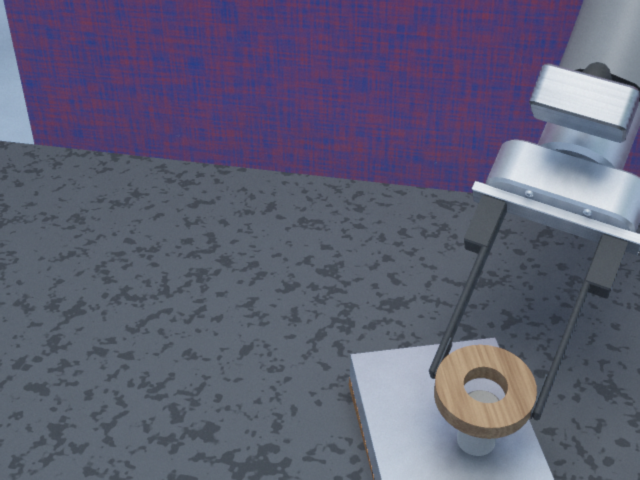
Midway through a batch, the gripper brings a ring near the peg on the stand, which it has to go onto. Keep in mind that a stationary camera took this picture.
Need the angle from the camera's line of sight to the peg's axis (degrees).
40.8°

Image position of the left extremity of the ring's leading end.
[434, 385]

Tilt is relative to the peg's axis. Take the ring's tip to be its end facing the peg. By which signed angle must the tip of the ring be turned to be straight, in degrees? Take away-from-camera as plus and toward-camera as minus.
-5.5°

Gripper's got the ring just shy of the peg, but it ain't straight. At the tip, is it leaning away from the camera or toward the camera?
Away

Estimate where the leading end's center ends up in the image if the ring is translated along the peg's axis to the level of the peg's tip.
[482, 402]

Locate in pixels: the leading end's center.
[483, 396]

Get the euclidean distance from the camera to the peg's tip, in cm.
53.0 cm

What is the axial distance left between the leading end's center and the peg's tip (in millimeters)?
5.2 mm

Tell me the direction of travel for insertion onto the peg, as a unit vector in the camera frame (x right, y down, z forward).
[0.00, 0.76, 0.65]

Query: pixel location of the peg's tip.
[482, 402]

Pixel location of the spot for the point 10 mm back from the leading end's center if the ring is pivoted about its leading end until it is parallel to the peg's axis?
[485, 384]

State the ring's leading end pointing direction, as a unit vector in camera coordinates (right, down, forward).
[0.00, 0.70, 0.72]

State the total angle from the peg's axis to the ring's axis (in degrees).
5.6°

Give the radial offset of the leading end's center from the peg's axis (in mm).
0.3 mm
